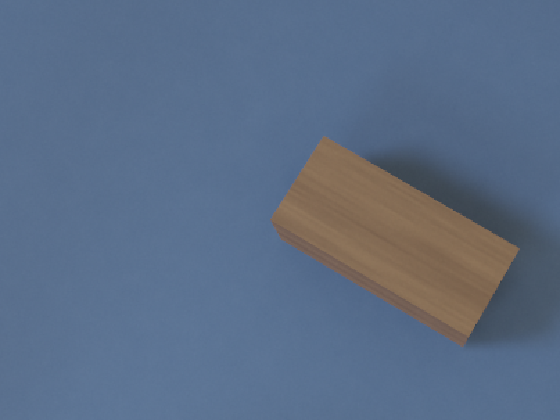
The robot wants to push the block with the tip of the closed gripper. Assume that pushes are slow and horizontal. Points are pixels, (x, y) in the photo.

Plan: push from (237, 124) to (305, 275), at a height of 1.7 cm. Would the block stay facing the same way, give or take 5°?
No.
